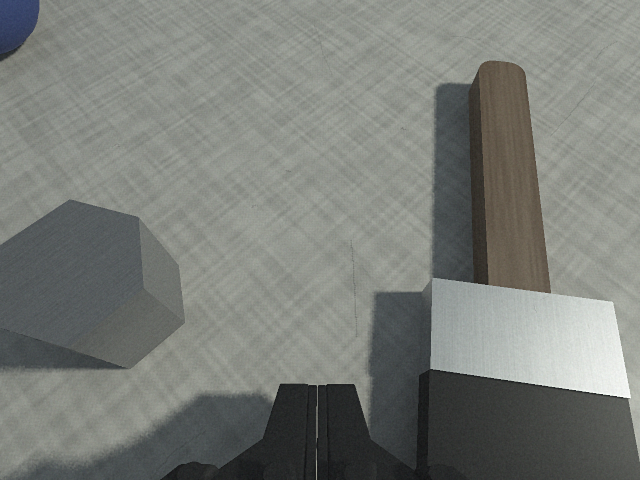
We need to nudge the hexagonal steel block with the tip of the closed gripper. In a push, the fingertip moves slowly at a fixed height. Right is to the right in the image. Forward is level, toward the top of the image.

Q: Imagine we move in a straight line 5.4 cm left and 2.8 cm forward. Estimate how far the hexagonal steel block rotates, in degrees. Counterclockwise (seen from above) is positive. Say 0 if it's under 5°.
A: 0

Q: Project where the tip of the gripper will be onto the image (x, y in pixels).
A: (126, 305)

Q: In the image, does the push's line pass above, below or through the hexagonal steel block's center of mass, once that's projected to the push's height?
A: Through it

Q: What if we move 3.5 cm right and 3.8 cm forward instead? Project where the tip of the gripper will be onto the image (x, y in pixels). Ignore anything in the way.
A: (436, 273)
